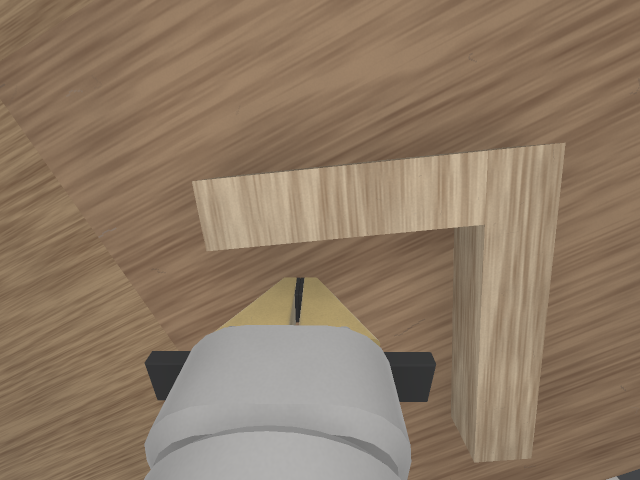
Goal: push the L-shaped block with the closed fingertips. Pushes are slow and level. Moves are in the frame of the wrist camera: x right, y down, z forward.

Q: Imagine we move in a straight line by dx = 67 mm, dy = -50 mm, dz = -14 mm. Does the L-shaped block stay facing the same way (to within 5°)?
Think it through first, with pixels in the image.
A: The push goes from (301, 290) to (447, 186).
In the image, it goes mostly right.
The center of mass is at (432, 266). Projected to the push's height, it's at (425, 260).
The push's line passes above the center of mass.
Pushing right, above the center of mass, turns it clockwise.
Answer: No

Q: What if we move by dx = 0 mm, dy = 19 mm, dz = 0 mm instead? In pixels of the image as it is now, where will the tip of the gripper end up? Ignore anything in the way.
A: (301, 328)

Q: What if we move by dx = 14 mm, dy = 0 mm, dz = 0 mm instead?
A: (329, 290)

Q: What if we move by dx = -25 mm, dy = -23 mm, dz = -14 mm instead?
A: (244, 246)
